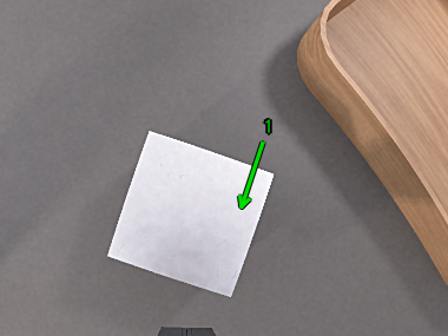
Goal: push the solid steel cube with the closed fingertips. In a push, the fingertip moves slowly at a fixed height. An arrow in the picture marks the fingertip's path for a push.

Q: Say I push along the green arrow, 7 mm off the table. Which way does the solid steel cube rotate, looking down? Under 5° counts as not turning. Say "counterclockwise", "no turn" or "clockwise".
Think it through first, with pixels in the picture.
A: The push goes from (262, 142) to (241, 206).
In the picture, it goes mostly down.
The center of mass is at (189, 212).
The push's line passes right of the center of mass.
Pushing down, right of the center of mass, turns it clockwise.
Answer: clockwise
